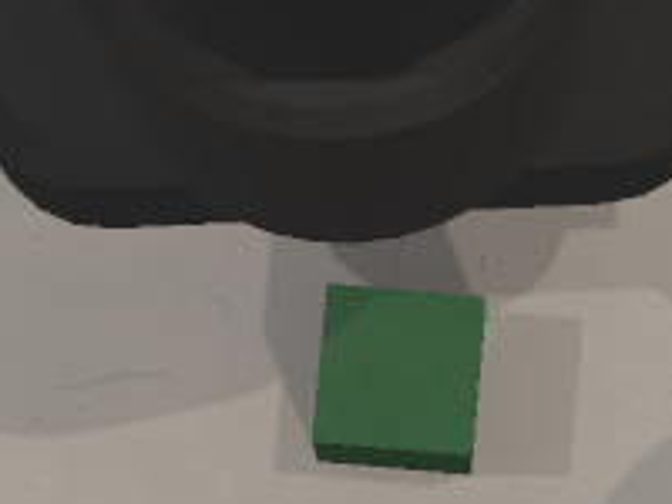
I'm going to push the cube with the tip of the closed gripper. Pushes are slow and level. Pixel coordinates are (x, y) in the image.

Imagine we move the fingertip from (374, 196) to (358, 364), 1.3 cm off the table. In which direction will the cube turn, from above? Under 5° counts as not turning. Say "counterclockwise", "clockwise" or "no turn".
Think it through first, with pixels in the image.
In the image, it goes mostly down.
The center of mass is at (400, 381).
The push's line passes left of the center of mass.
Pushing down, left of the center of mass, turns it counterclockwise.
Answer: counterclockwise
